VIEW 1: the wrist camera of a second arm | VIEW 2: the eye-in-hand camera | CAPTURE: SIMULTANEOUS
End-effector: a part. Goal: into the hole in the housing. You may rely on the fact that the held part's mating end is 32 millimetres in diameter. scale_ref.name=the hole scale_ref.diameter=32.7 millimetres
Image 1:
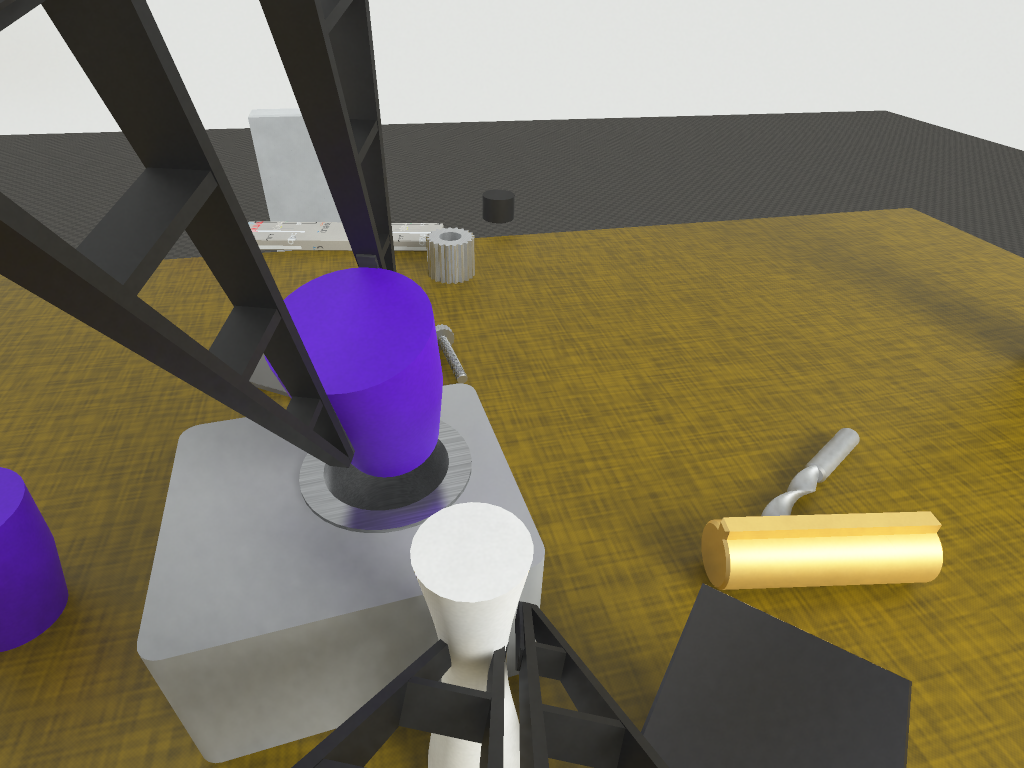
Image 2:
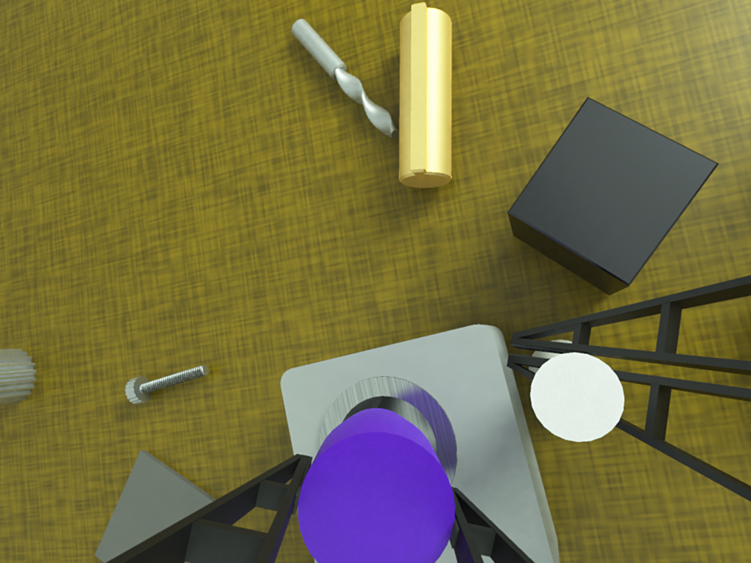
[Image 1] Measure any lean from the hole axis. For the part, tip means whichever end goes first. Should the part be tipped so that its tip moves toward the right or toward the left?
Its tip should move toward the left.
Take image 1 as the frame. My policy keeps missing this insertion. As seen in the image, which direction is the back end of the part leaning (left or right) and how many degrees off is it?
Left, 8 degrees
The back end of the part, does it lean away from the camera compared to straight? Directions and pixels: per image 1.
No
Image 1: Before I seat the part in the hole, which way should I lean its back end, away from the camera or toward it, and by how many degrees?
Away from the camera, by 16 degrees.
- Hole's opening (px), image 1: [387, 463]
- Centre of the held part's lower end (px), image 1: [391, 435]
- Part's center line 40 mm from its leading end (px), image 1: [350, 330]
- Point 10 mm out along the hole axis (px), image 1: [383, 435]
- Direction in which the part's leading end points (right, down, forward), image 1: [0.05, 0.60, 0.80]
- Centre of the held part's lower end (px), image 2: [376, 448]
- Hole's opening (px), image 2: [385, 448]
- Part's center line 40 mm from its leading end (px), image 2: [376, 507]
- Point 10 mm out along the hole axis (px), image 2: [376, 456]
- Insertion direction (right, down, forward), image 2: [0.29, 0.09, 0.95]
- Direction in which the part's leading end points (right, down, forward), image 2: [0.00, 0.00, 1.00]
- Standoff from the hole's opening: 0.010 m
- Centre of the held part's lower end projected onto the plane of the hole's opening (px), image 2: [385, 441]
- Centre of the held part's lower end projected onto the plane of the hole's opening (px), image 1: [395, 463]
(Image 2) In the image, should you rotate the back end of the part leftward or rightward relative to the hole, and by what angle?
Leftward, 17°
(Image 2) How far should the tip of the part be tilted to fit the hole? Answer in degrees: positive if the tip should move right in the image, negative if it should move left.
+17°
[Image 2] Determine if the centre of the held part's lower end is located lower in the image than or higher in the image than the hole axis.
Higher
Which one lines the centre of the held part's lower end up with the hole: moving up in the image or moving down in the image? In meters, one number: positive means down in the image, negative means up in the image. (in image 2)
0.002
